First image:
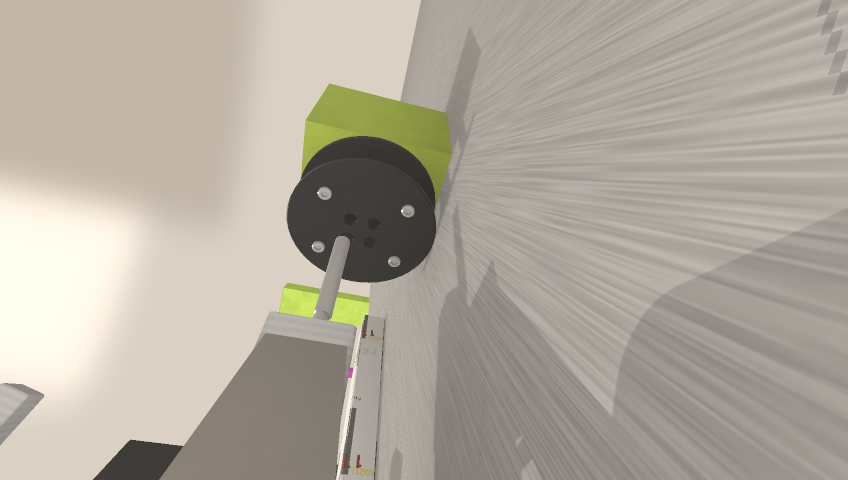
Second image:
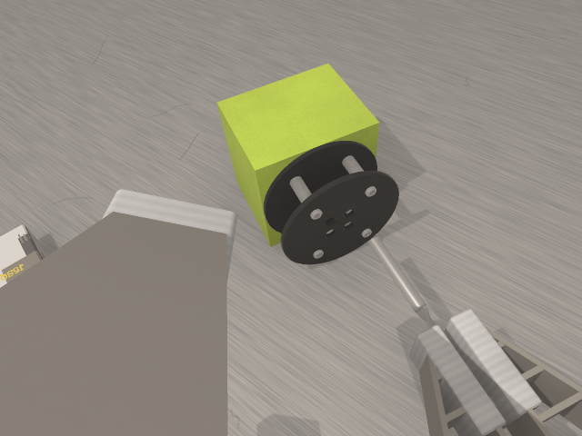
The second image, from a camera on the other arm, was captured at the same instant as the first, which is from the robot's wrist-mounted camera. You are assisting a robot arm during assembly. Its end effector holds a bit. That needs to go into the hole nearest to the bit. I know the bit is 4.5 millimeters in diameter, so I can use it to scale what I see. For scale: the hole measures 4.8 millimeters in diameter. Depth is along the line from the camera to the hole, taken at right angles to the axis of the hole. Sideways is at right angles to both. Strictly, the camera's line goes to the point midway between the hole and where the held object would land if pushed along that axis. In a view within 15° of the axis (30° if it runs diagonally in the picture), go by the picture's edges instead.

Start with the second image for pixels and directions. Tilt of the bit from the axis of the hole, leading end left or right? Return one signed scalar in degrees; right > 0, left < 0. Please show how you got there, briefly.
Leading end at x=373, y=239
30 mm back along its center line: x=420, y=308
If it were straight, that would be at x=420, y=308
The difference has a component of 0.0 px right
At about 3.07 px/mm, that's 0.0 / 3.07 = 0.0 mm
Its tail end leans asin(0.0 / 30) = 0° that way
Final answer: 0

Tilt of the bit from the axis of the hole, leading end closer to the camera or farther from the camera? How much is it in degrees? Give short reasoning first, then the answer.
If it were straight, the bit would be seen about 64° from end-on
It's seen about 64° from end-on
Its tail end leans 64 - 64 = 0°
Final answer: 0 degrees

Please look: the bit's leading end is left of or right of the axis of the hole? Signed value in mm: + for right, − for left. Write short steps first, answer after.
Leading end at x=373, y=239, hole at x=349, y=213
Gap along the axis ≈ 14.5 mm
Pushed straight in, it lands at x=353, y=211
Its miss has a component of 4.9 px right
Scale that way ≈ 2.64 px/mm
Offset = 4.9 / 2.64 = 1.9 mm
Final answer: 1.9
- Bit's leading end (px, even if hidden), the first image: x=342, y=240
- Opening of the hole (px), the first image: x=350, y=219
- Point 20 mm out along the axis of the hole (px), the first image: x=340, y=256
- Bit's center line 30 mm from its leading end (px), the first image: x=322, y=313
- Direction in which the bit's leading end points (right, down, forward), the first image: [0.01, -0.60, 0.80]
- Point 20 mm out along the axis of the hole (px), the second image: x=376, y=253
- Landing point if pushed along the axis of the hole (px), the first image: x=350, y=214

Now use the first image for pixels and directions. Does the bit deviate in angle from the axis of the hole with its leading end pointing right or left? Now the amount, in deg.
0 degrees
